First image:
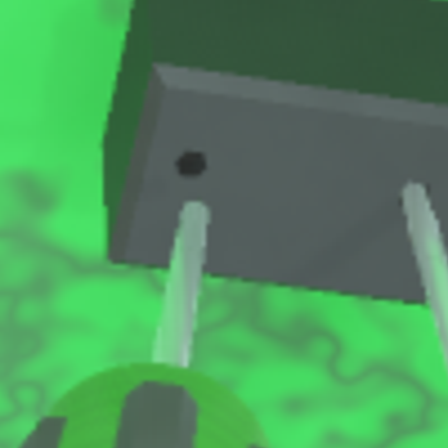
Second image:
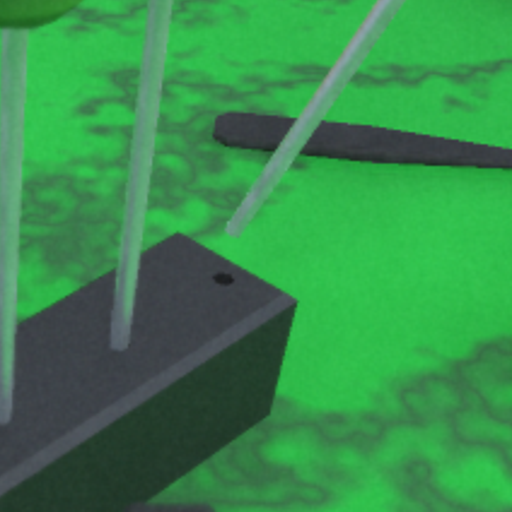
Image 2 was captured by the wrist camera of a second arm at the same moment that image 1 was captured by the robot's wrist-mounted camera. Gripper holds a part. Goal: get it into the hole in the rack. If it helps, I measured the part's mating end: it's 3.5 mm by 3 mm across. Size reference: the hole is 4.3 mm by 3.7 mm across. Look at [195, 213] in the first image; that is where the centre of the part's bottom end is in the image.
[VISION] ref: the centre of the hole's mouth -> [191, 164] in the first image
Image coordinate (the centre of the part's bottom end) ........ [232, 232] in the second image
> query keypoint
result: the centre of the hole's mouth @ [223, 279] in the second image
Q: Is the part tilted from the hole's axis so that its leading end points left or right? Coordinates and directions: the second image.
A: Left
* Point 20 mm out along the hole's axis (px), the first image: [201, 253]
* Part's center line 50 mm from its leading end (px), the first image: [172, 345]
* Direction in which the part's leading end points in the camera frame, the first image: [0.17, -0.38, 0.91]
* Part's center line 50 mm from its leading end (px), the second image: [386, 7]
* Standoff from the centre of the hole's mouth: 11.1 mm
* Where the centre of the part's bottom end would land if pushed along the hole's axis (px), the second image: [223, 278]
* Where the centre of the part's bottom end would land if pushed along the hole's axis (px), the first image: [189, 165]
